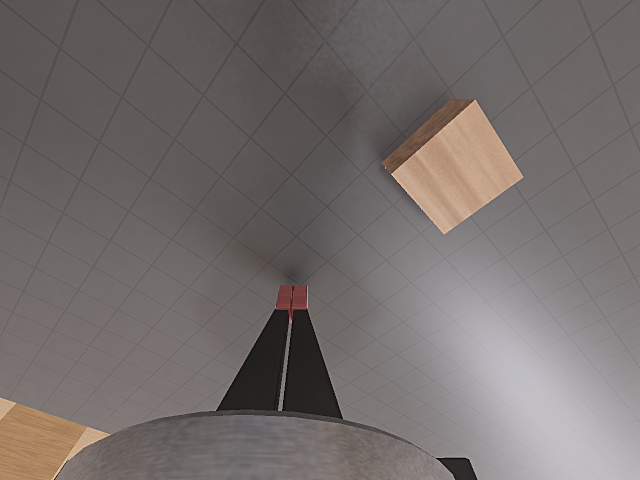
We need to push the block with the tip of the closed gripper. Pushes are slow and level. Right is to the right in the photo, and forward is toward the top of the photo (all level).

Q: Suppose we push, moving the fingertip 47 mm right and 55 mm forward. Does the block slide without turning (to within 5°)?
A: No.
